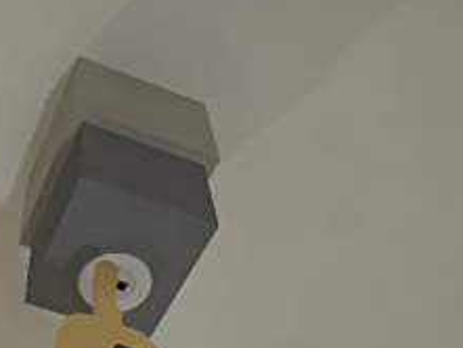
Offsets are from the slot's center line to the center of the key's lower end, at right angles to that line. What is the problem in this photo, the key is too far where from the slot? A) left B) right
A

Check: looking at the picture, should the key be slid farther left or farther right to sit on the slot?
Farther right

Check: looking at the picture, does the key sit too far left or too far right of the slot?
Too far left

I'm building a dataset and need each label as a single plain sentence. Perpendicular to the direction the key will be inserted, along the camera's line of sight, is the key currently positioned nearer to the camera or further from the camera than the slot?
It is positioned nearer to the camera.

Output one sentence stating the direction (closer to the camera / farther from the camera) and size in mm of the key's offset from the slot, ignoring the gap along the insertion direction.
The key is 15 mm closer to the camera.
